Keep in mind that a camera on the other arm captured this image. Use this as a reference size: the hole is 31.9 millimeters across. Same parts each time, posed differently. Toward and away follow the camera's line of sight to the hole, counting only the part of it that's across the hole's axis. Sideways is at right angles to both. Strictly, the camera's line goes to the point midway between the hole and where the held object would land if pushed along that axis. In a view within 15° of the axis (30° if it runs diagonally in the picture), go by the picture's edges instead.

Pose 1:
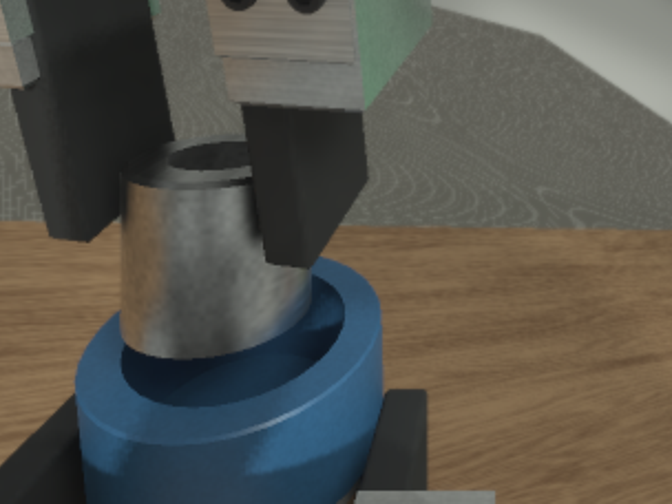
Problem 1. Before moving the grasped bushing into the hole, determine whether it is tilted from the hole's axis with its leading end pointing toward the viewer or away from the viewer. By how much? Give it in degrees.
Toward, 6°
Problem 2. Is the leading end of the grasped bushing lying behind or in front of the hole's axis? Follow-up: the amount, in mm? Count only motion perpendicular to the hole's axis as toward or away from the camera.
Behind, 1 mm

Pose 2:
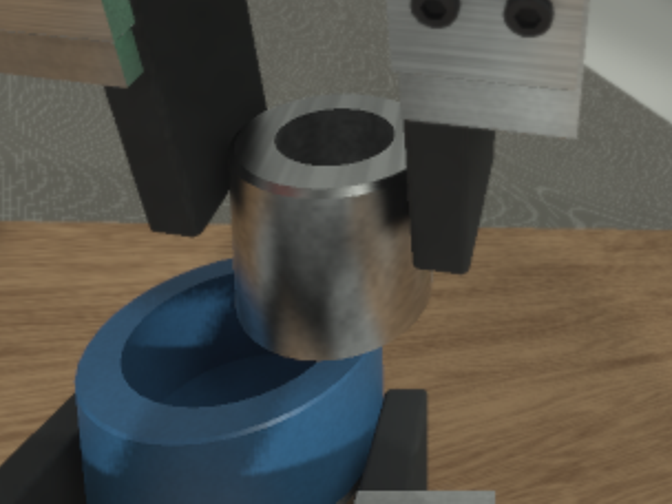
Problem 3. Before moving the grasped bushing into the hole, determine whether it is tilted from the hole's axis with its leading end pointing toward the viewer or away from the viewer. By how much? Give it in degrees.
Away, 7°
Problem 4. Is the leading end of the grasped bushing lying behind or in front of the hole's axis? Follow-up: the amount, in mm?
In front, 11 mm

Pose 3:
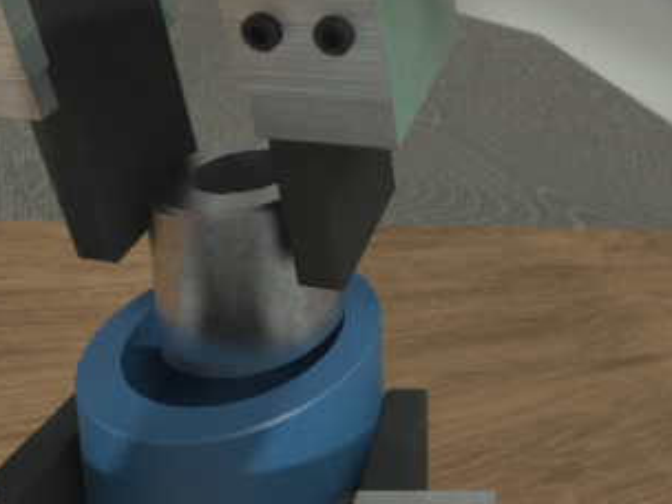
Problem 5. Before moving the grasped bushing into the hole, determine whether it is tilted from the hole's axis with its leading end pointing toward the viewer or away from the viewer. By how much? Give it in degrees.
Toward, 1°

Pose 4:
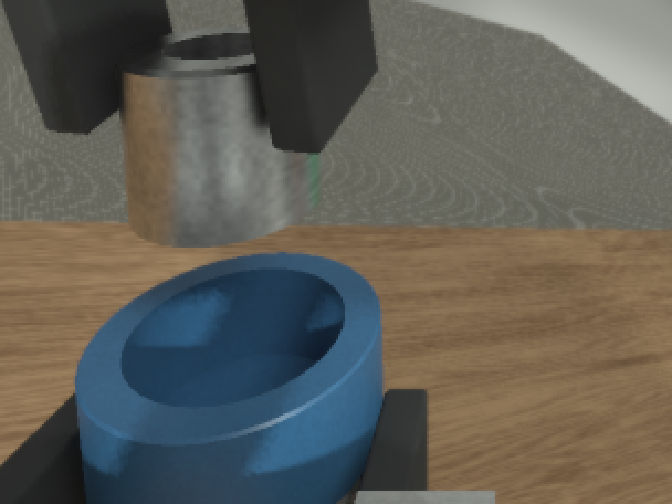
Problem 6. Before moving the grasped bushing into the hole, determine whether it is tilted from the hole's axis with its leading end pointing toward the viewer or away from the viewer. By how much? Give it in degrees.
0°
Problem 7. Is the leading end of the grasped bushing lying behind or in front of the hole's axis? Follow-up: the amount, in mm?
0 mm

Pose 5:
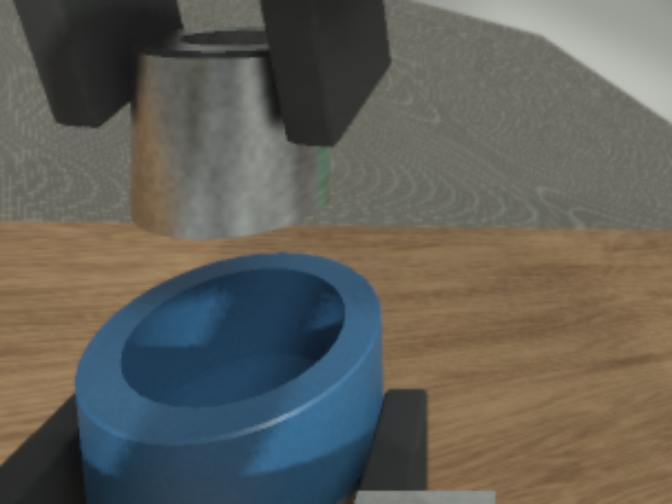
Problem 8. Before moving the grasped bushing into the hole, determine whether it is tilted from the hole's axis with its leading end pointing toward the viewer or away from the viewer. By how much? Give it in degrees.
Toward, 5°
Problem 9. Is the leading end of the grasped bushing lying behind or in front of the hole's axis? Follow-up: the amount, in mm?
In front, 3 mm

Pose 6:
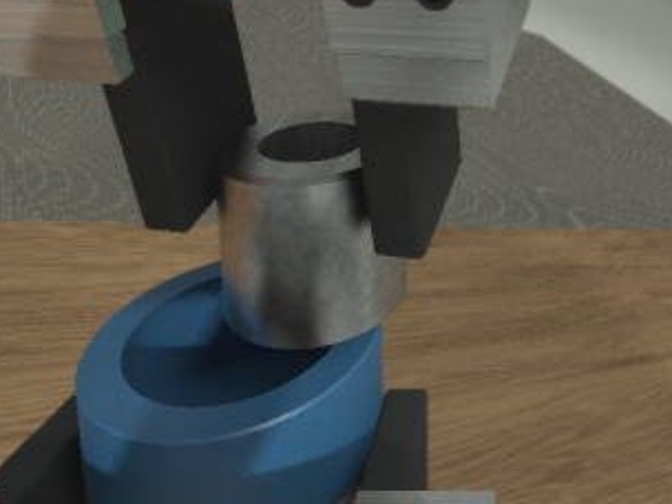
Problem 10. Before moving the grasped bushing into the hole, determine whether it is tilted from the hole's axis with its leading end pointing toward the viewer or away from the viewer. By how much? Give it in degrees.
0°
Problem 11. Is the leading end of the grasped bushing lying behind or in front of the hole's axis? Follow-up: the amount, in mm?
In front, 4 mm

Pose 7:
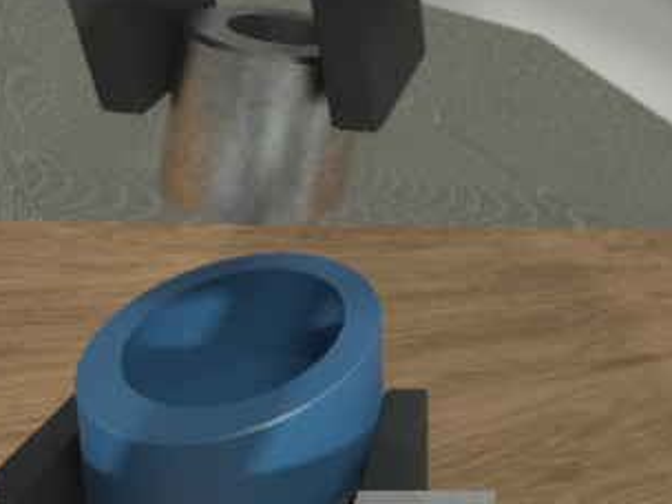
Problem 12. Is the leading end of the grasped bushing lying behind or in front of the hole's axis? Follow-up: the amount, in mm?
0 mm

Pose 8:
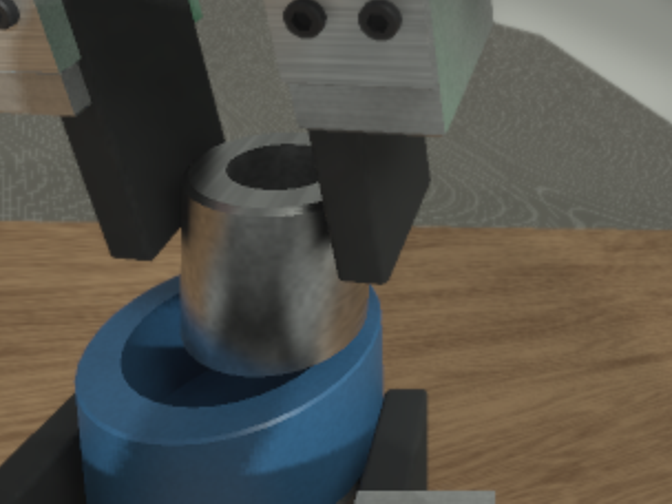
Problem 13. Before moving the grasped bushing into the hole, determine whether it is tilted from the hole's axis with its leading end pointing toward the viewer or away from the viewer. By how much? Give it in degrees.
Away, 2°
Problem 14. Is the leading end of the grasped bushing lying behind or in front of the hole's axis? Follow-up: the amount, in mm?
In front, 3 mm
